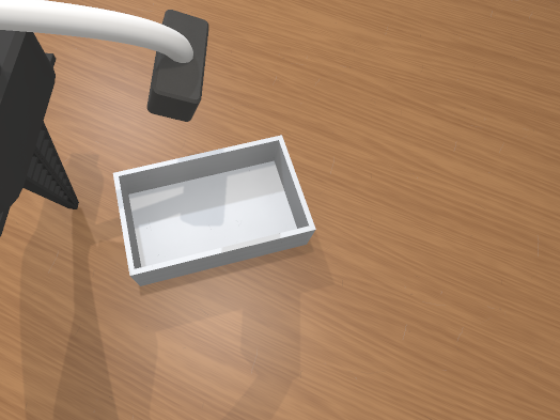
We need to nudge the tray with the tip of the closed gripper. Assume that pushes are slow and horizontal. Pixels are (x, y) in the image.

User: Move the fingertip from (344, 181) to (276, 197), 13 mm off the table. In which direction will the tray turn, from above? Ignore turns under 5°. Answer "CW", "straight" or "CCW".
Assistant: straight
